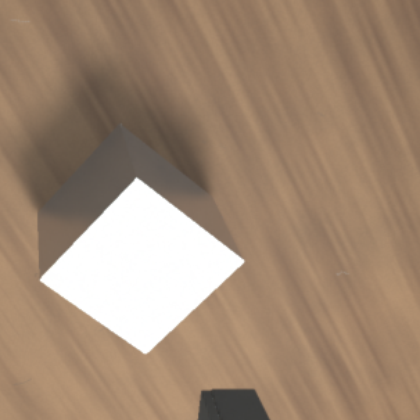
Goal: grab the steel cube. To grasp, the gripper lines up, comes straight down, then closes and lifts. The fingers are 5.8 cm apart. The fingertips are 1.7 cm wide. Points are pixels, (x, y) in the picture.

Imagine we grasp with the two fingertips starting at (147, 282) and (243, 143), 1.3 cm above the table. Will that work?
No
